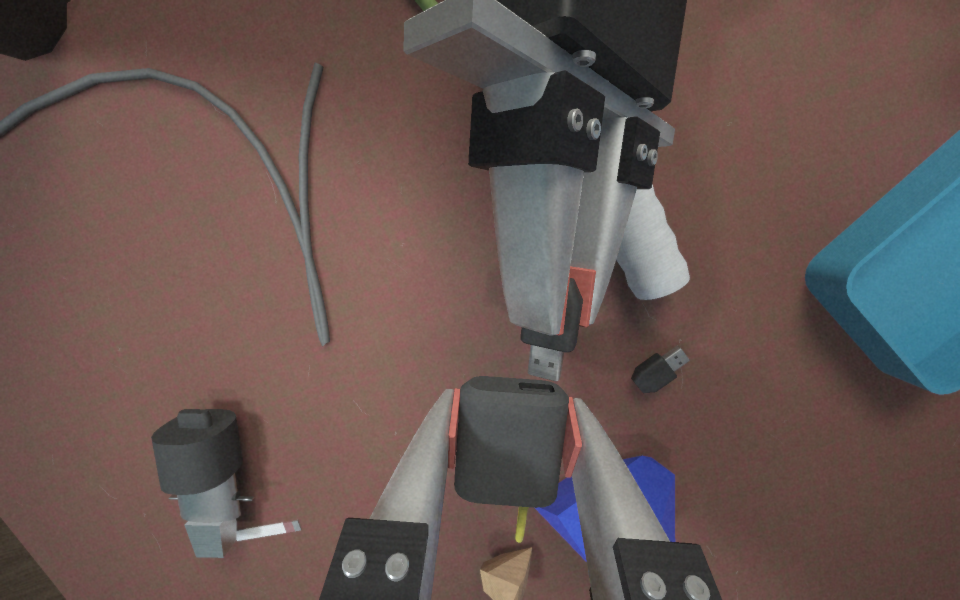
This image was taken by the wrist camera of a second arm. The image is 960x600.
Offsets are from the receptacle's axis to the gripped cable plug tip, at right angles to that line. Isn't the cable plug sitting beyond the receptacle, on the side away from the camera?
Yes

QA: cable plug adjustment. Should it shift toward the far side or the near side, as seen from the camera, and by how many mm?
Near side, 8.1 mm

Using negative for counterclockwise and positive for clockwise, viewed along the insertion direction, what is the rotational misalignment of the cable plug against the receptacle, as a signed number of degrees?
+21.4°

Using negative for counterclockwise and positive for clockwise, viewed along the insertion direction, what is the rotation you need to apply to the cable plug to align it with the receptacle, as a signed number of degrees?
-21.4°

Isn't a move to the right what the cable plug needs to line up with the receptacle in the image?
No

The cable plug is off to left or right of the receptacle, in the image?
Right

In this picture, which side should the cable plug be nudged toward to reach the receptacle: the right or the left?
It should be nudged toward the left.

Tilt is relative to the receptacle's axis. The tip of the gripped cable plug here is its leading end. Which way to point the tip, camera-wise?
Toward the camera.

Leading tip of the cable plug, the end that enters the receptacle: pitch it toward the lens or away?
Toward the lens

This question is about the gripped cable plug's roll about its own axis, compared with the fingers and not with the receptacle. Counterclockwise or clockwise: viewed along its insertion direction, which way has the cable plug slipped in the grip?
It has slipped counterclockwise in the grip.

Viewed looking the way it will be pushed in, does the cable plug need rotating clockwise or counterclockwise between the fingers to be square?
clockwise
